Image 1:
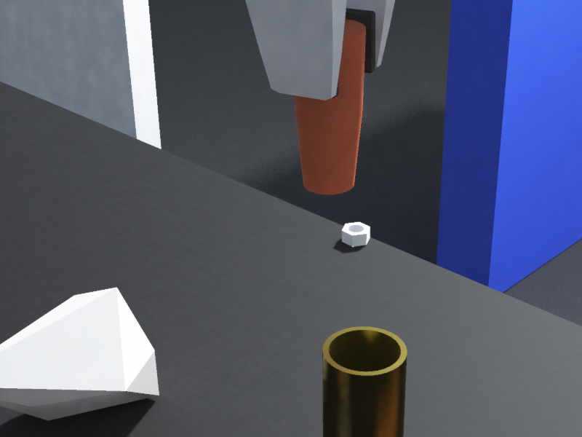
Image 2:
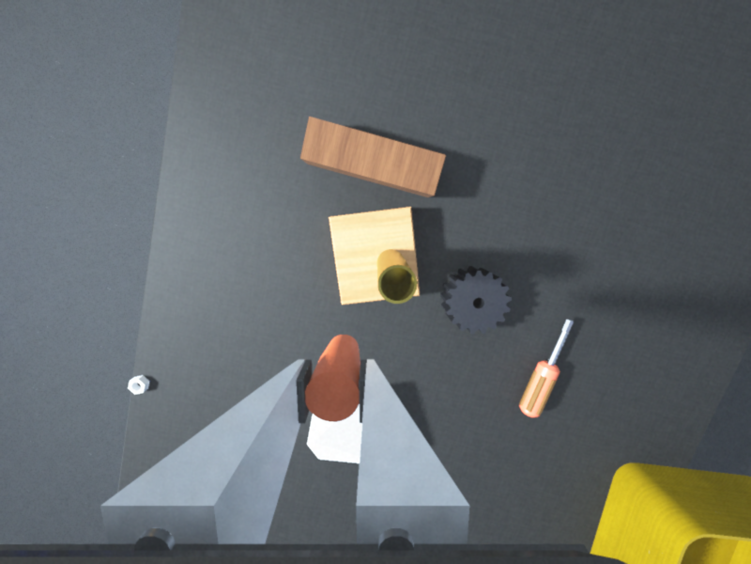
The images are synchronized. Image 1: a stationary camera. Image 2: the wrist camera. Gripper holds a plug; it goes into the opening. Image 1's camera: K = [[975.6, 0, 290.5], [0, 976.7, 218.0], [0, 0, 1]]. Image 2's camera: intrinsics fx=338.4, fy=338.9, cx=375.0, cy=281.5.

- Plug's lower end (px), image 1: (328, 183)
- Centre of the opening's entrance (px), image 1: (364, 350)
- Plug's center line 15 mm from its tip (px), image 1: (328, 129)
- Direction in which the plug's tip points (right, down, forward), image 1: [0.02, 0.89, 0.46]
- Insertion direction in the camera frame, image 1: [0.02, 0.89, 0.46]
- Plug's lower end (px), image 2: (343, 348)
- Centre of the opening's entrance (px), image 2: (397, 284)
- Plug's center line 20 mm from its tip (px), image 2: (339, 368)
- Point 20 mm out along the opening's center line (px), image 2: (400, 293)
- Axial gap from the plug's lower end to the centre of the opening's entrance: 28.9 mm
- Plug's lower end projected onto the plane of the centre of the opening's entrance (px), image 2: (348, 327)
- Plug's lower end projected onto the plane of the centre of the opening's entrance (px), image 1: (328, 279)
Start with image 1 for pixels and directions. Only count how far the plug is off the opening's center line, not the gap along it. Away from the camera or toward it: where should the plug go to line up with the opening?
Toward it
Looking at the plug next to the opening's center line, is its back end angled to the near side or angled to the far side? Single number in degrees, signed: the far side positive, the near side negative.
0
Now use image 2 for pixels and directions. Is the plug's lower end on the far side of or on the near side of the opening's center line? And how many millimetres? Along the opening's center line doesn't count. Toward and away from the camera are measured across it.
24.0 mm to the far side
